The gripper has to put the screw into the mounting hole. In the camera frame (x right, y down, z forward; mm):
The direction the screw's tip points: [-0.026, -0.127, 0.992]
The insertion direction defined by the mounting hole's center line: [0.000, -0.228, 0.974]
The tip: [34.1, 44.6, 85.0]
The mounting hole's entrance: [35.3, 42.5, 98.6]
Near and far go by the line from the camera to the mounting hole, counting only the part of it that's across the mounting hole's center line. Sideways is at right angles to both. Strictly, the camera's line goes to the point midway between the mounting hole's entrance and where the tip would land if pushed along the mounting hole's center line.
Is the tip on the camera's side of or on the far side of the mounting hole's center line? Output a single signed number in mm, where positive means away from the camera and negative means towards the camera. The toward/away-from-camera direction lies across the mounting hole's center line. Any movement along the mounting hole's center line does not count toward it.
-1.6

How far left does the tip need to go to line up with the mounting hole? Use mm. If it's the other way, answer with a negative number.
-0.6

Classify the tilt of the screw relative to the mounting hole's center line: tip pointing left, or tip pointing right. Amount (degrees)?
4 deg left

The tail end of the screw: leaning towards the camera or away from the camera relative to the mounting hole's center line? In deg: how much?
4 deg towards
